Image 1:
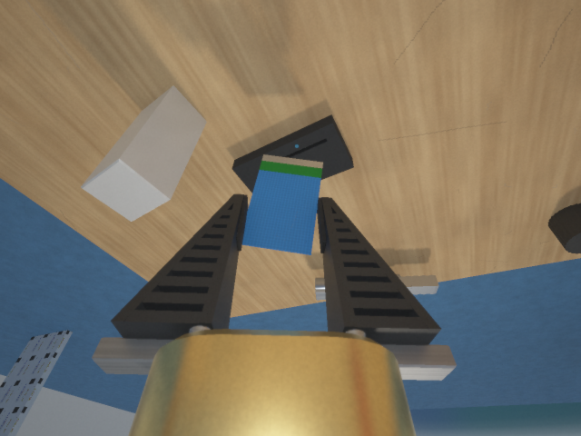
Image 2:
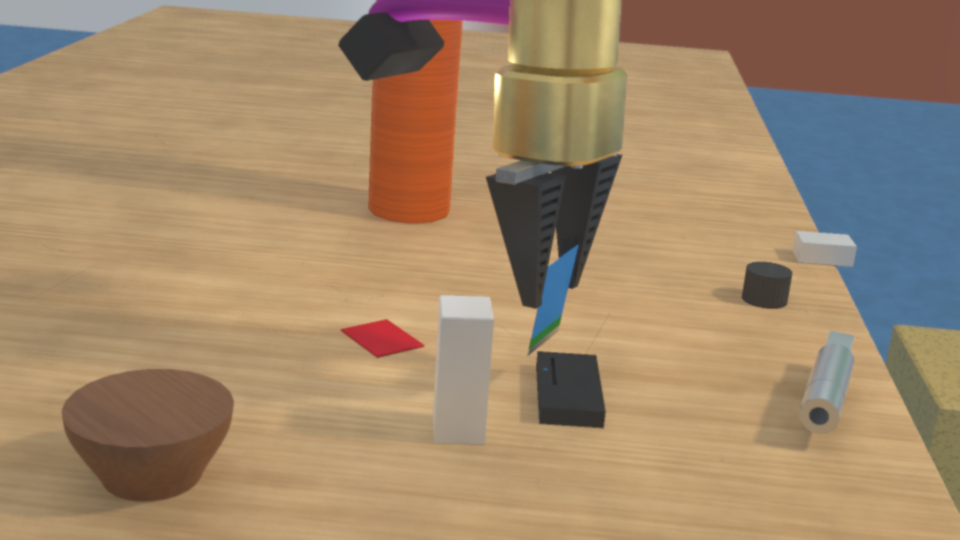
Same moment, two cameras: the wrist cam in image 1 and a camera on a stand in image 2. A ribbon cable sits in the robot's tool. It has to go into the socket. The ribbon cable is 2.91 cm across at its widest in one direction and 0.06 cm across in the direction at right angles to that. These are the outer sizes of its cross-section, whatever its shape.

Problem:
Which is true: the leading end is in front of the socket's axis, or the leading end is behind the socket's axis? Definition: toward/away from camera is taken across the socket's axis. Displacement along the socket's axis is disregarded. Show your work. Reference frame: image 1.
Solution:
Image 1: leading end at (293, 158), socket at (300, 151)
Image 2: leading end at (542, 343), socket at (553, 370)
Let g be the gap along the axis, d the offset away from image 1's camera, and s the offset to the right in image 1
s ≈ -3.4 mm
In image 1 it looks 3.5 mm out along the axis: 0.56 g + 0.83 d + 0.02 s = 3.5
In image 2 it looks 12.5 mm out along the axis: 0.9 g - 0.19 d + 0.39 s = 12.5
Solving: g = 14.2 mm, d = -5.3 mm
So: in front
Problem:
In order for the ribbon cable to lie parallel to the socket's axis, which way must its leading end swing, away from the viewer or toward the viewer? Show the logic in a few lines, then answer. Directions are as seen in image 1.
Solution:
If it were straight, the ribbon cable would be seen about 35° from end-on
It's seen about 46° from end-on
Its back end leans 46 - 35 = 11° away from the viewer, so its leading end points toward the viewer
So: away
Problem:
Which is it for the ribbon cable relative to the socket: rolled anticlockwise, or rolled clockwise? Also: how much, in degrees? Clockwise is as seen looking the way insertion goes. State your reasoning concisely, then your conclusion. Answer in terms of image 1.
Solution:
Across its leading end, its midline runs from (264, 155) to (321, 162)
Matched to the socket, that would run from (269, 165) to (319, 150)
So it's rolled about 31° clockwise
So: clockwise, 31 deg
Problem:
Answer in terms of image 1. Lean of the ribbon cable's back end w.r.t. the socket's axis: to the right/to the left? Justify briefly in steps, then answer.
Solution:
Leading end at (293, 158)
30 mm back along its center line: (282, 209)
If it were straight, that would be at (290, 201)
The difference has a component of 7.6 px to the left
At about 2.37 px/mm, that's 7.6 / 2.37 = 3.2 mm
Its back end leans asin(3.2 / 30) = 6° that way, so its leading end points to the right
So: left
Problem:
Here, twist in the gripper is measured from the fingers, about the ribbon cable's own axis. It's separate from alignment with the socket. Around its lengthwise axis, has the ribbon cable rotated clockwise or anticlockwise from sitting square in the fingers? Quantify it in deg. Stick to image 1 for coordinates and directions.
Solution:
anticlockwise, 1 deg
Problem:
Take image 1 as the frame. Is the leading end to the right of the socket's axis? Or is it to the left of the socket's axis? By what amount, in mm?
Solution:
left, 3.4 mm
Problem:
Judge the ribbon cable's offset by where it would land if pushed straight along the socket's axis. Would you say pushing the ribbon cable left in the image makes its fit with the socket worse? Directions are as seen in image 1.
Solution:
Yes
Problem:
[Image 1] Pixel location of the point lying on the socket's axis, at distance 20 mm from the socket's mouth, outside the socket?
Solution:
(299, 175)
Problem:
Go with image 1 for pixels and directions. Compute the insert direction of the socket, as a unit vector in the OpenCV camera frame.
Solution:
[0.04, -0.73, 0.69]
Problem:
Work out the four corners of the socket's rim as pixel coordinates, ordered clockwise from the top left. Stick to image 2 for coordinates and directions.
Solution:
(550, 357), (554, 357), (556, 384), (552, 384)
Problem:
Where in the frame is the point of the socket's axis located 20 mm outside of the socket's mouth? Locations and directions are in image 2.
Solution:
(557, 333)
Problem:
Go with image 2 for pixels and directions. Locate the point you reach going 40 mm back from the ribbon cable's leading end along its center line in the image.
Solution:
(558, 273)
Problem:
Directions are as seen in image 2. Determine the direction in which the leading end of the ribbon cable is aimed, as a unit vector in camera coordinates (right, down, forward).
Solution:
[-0.15, 0.83, 0.53]
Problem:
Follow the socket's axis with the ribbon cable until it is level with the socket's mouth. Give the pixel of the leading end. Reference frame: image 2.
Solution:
(540, 369)
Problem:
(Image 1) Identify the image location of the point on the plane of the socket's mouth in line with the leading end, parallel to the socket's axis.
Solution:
(294, 142)
